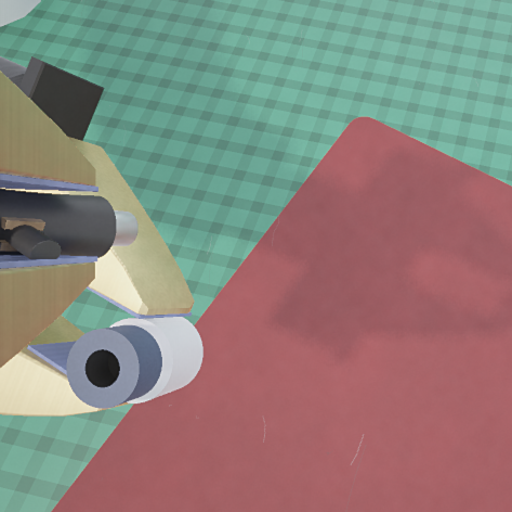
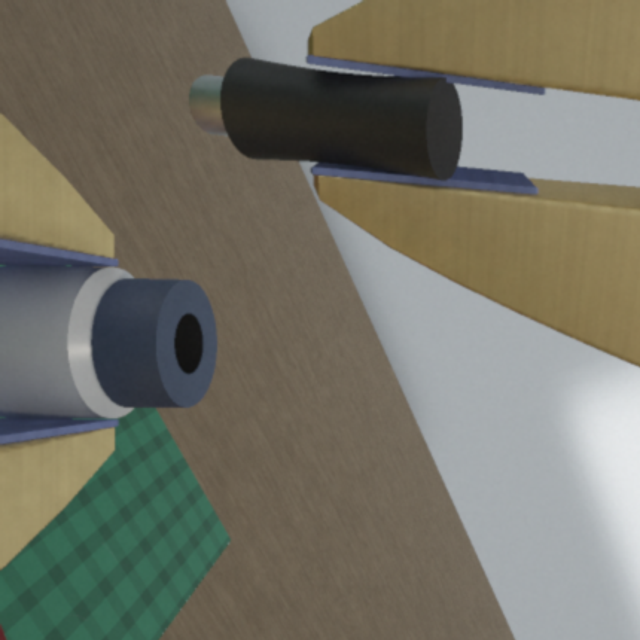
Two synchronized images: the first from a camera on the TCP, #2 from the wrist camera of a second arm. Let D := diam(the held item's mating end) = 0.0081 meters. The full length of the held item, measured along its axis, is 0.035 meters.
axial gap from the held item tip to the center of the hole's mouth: 4 mm
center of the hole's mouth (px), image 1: [102, 368]
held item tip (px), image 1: [126, 228]
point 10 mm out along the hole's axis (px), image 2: [261, 344]
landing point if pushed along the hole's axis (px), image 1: [141, 230]
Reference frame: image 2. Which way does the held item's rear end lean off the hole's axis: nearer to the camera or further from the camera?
nearer
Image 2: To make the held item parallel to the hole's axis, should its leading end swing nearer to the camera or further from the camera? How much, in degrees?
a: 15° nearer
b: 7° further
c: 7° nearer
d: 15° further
a
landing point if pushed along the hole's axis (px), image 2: [174, 102]
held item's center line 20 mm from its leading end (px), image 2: [341, 119]
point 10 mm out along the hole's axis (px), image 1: [64, 378]
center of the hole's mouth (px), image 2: [189, 343]
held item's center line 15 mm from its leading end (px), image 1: [52, 224]
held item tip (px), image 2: [208, 104]
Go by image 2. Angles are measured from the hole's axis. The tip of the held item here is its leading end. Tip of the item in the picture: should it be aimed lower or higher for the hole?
lower
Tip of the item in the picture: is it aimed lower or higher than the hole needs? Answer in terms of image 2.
higher
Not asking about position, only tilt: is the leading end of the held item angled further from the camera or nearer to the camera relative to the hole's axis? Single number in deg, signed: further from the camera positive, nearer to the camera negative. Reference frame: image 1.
-16
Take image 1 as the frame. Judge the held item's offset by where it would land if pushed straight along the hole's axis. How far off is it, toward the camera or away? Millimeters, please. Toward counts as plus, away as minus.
+13 mm
